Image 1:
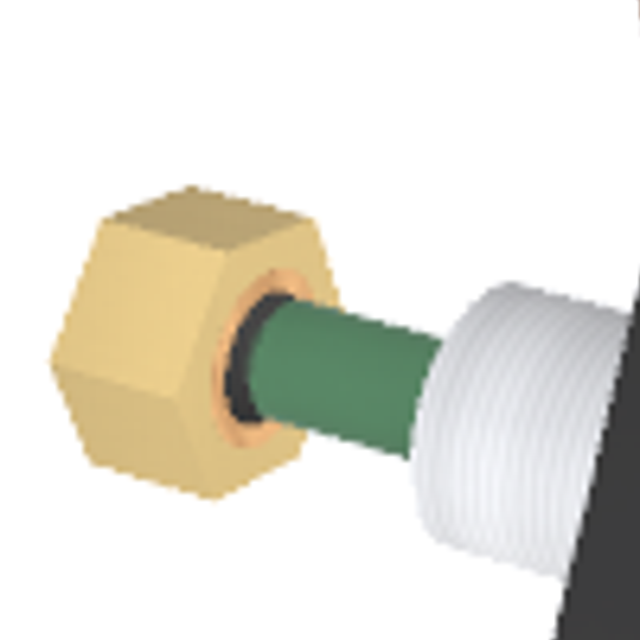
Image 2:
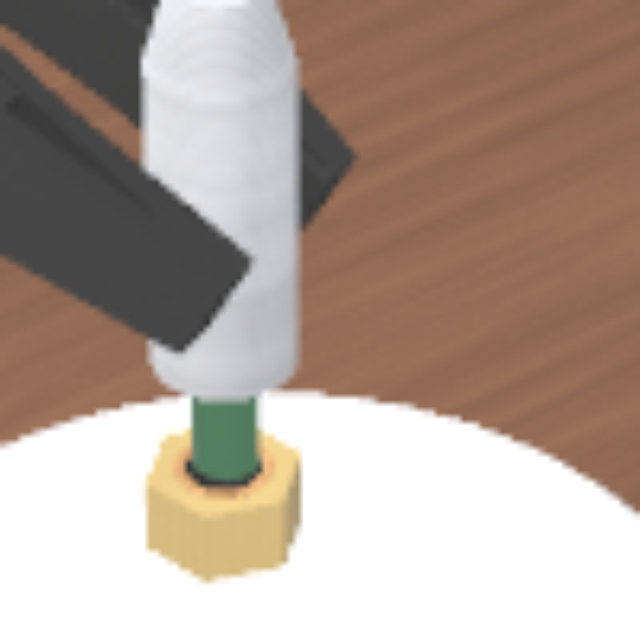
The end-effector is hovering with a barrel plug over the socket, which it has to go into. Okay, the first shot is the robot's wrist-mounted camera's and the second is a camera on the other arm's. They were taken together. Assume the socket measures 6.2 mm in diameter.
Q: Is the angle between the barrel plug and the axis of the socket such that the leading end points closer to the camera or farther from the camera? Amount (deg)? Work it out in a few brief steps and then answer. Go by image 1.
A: Leading end at (271, 355)
10 mm back along its center line: (464, 409)
If it were straight, that would be at (464, 409)
The difference has a component of 0.2 px closer to the camera
At about 10.93 px/mm, that's 0.2 / 10.93 = 0.0 mm
Its tail end leans asin(0.0 / 10) = 0° that way
So: 0°

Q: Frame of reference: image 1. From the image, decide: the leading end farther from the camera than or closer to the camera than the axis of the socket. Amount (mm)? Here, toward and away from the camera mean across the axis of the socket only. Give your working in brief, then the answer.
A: Image 1: leading end at (271, 355), socket at (264, 358)
Image 2: leading end at (227, 467), socket at (223, 467)
Let g be the gap along the axis, d the offset away from image 1's camera, and s the offset downward in image 1
s ≈ -0.2 mm
In image 1 it looks 0.2 mm out along the axis: 0.85 g + 0.52 d = 0.2
In image 2 it looks 0.0 mm out along the axis: 0.79 g - 0.57 d - 0.23 s = 0.0
Solving: g = 0.1 mm, d = 0.2 mm
So: 0.2 mm farther

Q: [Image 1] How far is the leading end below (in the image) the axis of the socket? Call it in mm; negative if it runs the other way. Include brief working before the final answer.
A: Leading end at (271, 355), socket at (264, 358)
Gap along the axis ≈ 0.2 mm
Pushed straight in, it lands at (268, 354)
Its miss has a component of 4.4 px up in the image
Scale that way ≈ 22.8 px/mm
Offset = 4.4 / 22.8 = 0.2 mm
So: -0.2
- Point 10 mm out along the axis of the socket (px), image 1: (457, 412)
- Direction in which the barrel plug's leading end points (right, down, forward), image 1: [-0.88, -0.19, 0.44]
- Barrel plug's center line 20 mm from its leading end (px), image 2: (223, 264)
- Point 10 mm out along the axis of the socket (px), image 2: (221, 368)
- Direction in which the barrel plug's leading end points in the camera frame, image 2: [-0.02, 0.78, 0.62]
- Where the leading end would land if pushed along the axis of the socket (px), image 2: (227, 468)
